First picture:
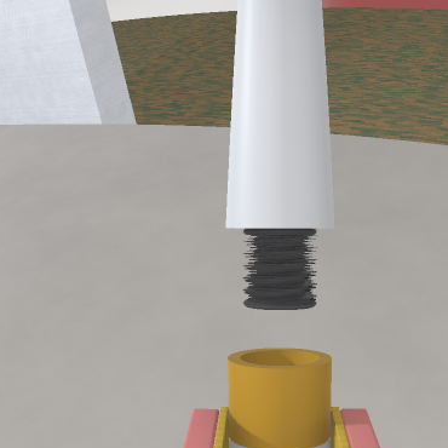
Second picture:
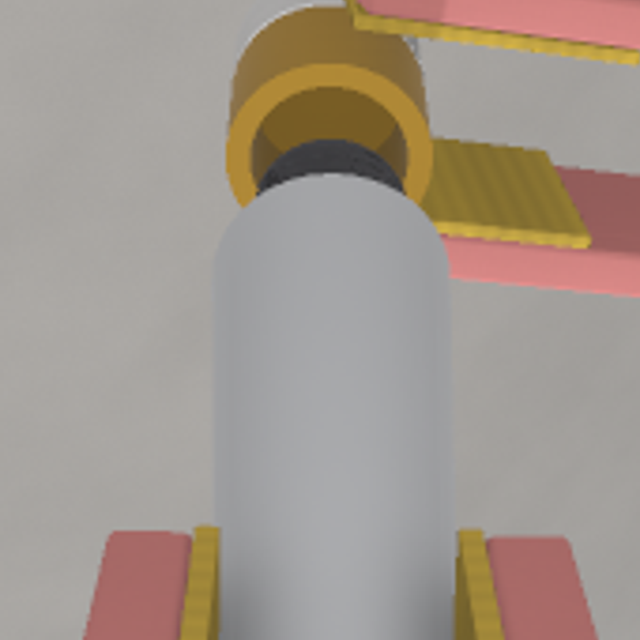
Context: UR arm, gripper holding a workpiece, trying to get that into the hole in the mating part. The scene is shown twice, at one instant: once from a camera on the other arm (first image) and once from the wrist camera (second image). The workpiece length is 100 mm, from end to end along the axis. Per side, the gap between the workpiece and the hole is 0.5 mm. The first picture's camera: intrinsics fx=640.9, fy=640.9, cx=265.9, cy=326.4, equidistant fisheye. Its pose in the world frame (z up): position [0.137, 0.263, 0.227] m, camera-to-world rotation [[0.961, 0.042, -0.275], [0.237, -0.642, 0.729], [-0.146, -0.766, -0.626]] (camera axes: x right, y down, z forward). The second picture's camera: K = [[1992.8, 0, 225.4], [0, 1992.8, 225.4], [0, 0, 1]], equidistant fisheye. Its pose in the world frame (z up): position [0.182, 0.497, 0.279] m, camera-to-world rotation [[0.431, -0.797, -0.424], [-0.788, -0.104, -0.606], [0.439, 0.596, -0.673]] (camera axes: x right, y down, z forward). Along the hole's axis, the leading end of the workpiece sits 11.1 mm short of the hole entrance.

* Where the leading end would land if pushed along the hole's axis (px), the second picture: x=329, y=159
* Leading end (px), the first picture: x=280, y=305
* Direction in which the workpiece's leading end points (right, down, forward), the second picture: [0.04, -0.45, 0.89]
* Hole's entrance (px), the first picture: x=279, y=357
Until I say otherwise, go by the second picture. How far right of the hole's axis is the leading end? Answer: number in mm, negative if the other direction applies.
0.0
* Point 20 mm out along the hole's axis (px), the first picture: x=280, y=263
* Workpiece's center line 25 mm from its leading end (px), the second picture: x=331, y=327
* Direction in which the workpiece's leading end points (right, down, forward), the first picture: [0.00, 0.99, 0.15]
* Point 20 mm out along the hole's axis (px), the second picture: x=330, y=245
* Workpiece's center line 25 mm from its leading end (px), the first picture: x=280, y=186
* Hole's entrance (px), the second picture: x=329, y=159
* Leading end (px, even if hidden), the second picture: x=329, y=205
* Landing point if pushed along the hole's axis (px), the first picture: x=279, y=357
